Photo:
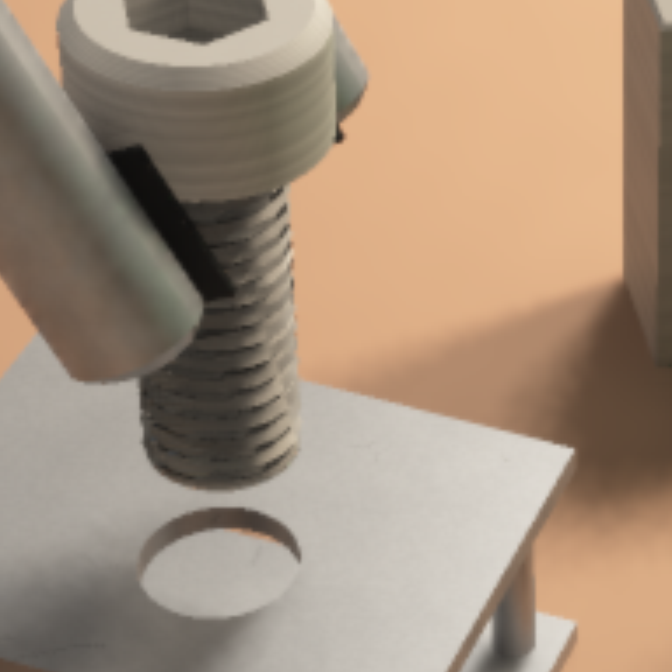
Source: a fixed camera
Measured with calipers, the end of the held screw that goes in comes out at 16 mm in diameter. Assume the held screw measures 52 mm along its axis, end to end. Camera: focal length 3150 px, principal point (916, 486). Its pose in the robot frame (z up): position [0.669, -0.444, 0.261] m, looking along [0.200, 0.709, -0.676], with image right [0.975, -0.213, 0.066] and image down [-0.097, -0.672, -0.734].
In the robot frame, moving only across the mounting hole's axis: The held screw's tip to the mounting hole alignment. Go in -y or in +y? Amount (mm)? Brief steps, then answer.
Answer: Move right ≈ -1.7 mm, along [1.00, 0.02, 0.00]
Move away from the camera ≈ -2.9 mm, along [-0.02, 1.00, 0.00]
y: -1.7 × 0.02 + -2.9 × 1.0 = -2.9 mm
So: 2.9 mm -y
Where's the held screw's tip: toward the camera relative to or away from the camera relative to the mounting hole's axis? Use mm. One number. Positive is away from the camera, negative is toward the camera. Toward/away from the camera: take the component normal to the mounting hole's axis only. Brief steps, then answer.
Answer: Bottom at (223, 446), mounting hole at (219, 561)
Gap along the axis ≈ 13.2 mm
Pushed straight in, it lands at (233, 540)
Its miss has a component of 19.0 px away from the camera
Scale that way ≈ 6.61 px/mm
Offset = 19.0 / 6.61 = 2.9 mm
So: 2.9
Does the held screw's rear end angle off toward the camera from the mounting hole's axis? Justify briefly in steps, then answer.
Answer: If it were straight, the held screw would be seen about 48° from end-on
It's seen about 52° from end-on
Its rear end leans 52 - 48 = 4° away from the camera, so its bottom points toward the camera
So: no
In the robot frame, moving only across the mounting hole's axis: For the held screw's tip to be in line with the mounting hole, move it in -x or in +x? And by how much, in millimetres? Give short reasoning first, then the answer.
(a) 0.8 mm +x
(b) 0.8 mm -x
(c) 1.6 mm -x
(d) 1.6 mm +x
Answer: Move right ≈ -1.7 mm, along [1.00, 0.02, 0.00]
Move away from the camera ≈ -2.9 mm, along [-0.02, 1.00, 0.00]
x: -1.7 × 1.0 + -2.9 × -0.02 = -1.6 mm
So: c
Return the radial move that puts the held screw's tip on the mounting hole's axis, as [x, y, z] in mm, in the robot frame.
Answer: [-1.7, -2.9, 0.0]
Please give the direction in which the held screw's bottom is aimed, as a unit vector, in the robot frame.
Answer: [-0.04, -0.06, -1.00]
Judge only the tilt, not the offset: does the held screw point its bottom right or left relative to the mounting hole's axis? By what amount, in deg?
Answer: 2° left
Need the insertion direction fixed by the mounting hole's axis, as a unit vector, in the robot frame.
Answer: [0.00, 0.00, -1.00]
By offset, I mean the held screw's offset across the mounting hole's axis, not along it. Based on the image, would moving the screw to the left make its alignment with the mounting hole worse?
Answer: No
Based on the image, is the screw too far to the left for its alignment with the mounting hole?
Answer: No
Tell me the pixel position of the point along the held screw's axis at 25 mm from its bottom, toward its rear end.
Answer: (210, 244)
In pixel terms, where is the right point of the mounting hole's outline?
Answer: (300, 552)
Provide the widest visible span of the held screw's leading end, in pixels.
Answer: 145
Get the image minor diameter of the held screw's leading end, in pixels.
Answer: 88
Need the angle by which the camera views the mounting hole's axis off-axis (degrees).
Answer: 46
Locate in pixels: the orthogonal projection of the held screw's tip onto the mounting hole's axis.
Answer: (208, 467)
